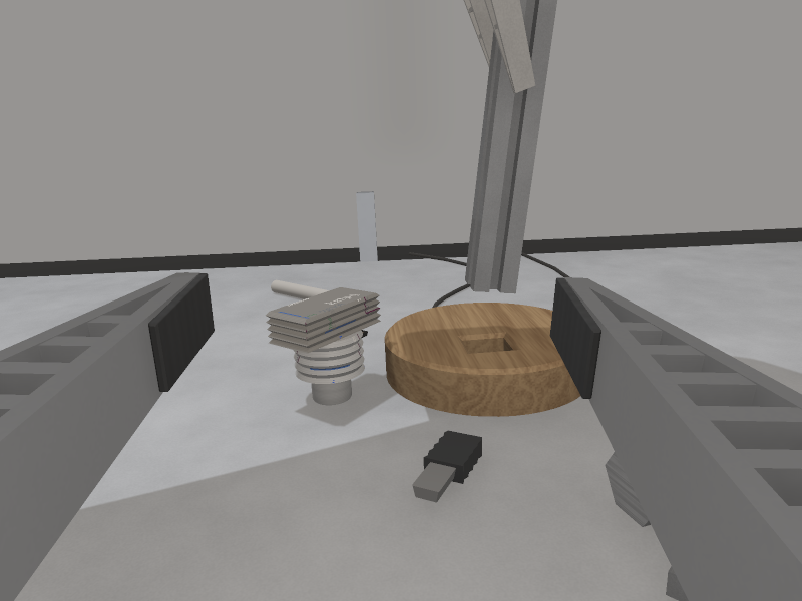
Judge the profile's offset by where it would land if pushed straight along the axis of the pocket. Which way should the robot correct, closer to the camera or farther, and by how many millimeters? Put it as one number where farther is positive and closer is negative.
-8.4 mm
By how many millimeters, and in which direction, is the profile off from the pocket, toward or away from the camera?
8.4 mm away from the camera
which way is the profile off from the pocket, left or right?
right
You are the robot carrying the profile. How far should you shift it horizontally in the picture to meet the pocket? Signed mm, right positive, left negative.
-0.7 mm
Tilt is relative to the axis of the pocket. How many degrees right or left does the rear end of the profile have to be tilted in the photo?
7° left.
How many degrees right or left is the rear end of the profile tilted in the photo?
7° right.
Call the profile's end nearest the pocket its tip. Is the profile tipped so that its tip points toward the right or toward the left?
Its tip points toward the left.
